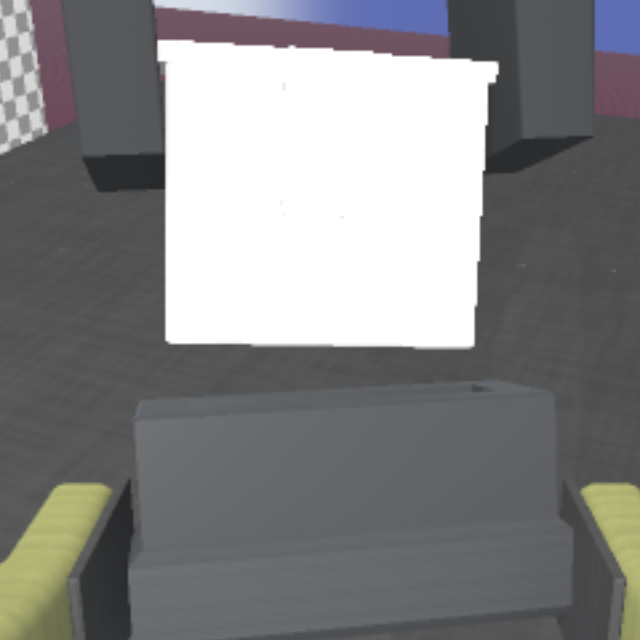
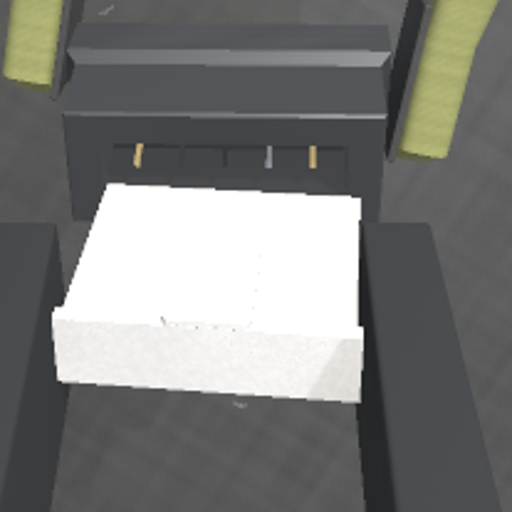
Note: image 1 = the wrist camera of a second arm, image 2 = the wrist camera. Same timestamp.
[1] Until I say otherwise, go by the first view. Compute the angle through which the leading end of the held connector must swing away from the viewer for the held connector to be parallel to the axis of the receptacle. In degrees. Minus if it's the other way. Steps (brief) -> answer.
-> Leading end at [317, 341]
20 mm back along its center line: [323, 155]
If it were straight, that would be at [309, 156]
The difference has a component of 1.8 px toward the viewer
At about 1.31 px/mm, that's 1.8 / 1.31 = 1.4 mm
Its tail end leans asin(1.4 / 20) = 4° that way, so its leading end points away from the viewer
=> -4

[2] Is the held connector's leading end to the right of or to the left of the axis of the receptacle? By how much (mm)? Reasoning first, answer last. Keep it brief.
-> Leading end at [317, 341], receptacle at [336, 396]
Gap along the axis ≈ 5.8 mm
Pushed straight in, it lands at [320, 394]
Its miss has a component of 16.3 px to the left
Scale that way ≈ 9.11 px/mm
Offset = 16.3 / 9.11 = 1.8 mm
=> left, 1.8 mm

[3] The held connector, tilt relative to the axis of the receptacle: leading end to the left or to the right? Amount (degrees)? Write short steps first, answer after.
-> Leading end at [317, 341]
20 mm back along its center line: [323, 155]
If it were straight, that would be at [309, 156]
The difference has a component of 14.2 px to the right
At about 9.31 px/mm, that's 14.2 / 9.31 = 1.5 mm
Its tail end leans asin(1.5 / 20) = 4° that way, so its leading end points to the left
=> left, 4 degrees

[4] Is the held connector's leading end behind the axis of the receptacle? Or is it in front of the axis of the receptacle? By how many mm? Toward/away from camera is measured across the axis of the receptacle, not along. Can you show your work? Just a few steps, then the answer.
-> The first view: leading end at [317, 341], receptacle at [336, 396]
The second view: leading end at [232, 217], receptacle at [224, 171]
Let g be the gap along the axis, d the offset away from the first view's camera, and s the offset to the right in the first view
s ≈ -1.8 mm
In the first view it looks 6.1 mm out along the axis: 1.0 g + 0.09 d = 6.1
In the second view it looks 5.9 mm out along the axis: 0.57 g + 0.82 d - 0.07 s = 5.9
Solving: g = 5.8 mm, d = 3.0 mm
=> behind, 3.0 mm

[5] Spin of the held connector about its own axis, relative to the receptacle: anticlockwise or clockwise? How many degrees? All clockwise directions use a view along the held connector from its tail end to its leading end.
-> 0 degrees

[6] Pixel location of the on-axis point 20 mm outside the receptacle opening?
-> [328, 208]

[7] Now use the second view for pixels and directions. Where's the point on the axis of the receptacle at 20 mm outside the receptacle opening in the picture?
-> [217, 265]

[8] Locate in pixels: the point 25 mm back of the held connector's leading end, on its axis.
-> [210, 333]

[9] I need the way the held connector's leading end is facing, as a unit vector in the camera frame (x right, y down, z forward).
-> [0.11, -0.49, 0.86]

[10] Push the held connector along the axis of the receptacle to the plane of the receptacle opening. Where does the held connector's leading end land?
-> [234, 191]

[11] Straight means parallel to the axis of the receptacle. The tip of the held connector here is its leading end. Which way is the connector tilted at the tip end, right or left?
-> Right

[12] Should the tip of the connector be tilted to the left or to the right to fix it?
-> The tip should be tilted to the left.
